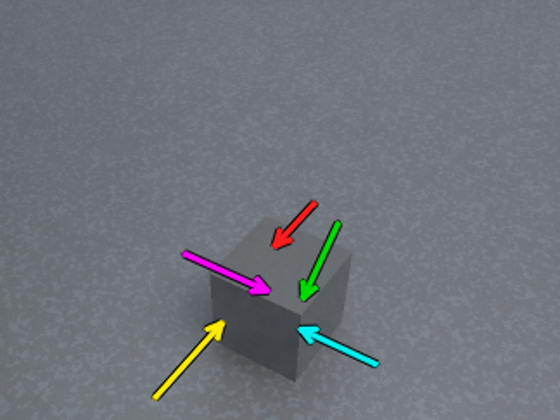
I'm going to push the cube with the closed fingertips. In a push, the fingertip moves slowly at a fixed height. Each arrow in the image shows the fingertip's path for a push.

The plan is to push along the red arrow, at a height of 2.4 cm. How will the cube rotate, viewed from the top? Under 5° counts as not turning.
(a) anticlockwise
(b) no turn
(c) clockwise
a
